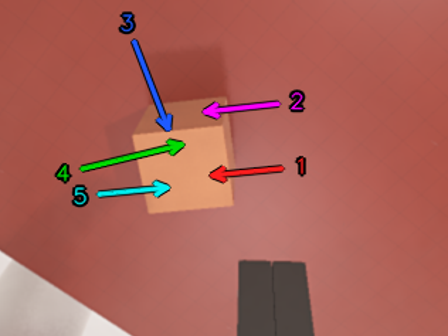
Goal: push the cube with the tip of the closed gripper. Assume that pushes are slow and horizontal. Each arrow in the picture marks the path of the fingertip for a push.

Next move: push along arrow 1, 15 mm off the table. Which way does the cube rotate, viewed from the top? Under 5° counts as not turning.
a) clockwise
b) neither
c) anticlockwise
a
